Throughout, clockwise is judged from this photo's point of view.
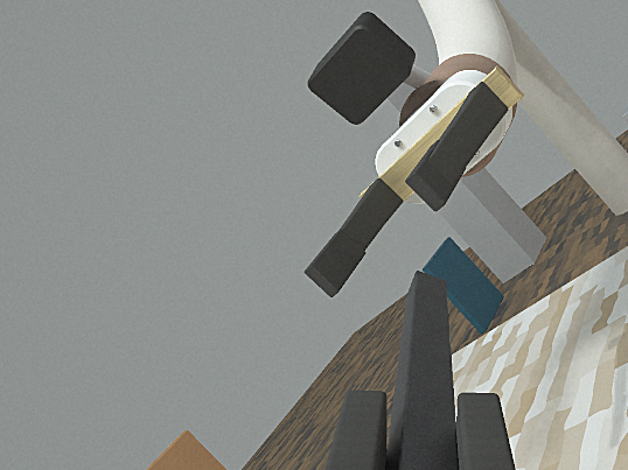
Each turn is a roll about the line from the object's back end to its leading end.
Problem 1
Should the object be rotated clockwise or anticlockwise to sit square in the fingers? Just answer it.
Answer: anticlockwise
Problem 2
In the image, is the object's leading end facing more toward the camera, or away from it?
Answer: away
